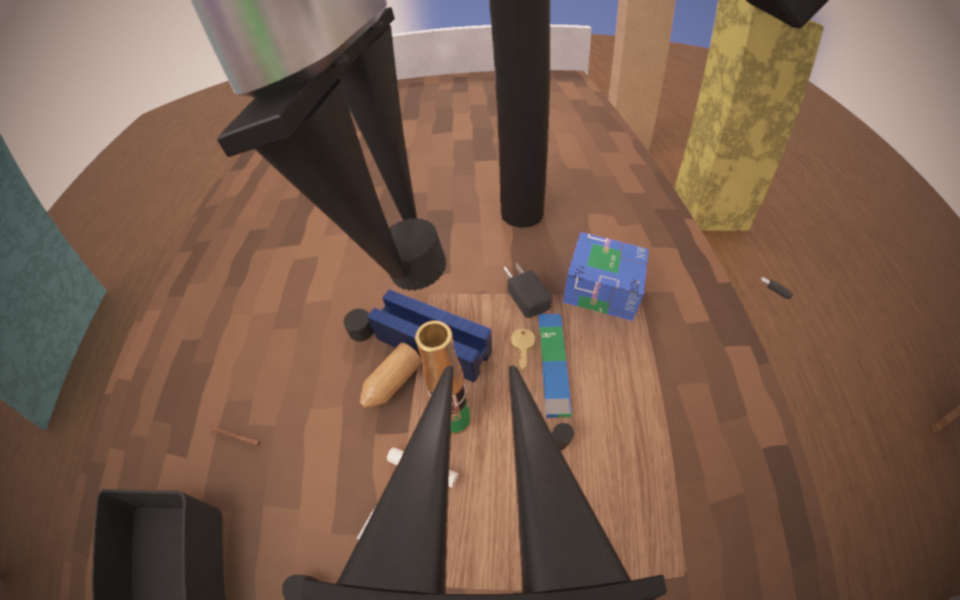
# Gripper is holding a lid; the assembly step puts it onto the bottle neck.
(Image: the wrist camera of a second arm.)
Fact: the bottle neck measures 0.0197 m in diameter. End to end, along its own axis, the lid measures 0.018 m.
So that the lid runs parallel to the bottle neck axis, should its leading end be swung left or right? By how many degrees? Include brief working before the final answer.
Leading end at [418, 267]
10 mm back along its center line: [411, 252]
If it were straight, that would be at [414, 251]
The difference has a component of 3.0 px left
At about 2.37 px/mm, that's 3.0 / 2.37 = 1.3 mm
Its tail end leans asin(1.3 / 10) = 7° that way, so its leading end points right
Answer: 7° left
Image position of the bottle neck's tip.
[433, 335]
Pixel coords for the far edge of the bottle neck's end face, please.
[429, 321]
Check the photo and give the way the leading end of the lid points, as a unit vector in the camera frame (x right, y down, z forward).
[0.17, 0.59, 0.79]
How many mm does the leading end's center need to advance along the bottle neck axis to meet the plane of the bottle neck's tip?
52.5 mm
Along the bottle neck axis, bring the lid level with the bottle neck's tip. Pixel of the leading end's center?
[434, 335]
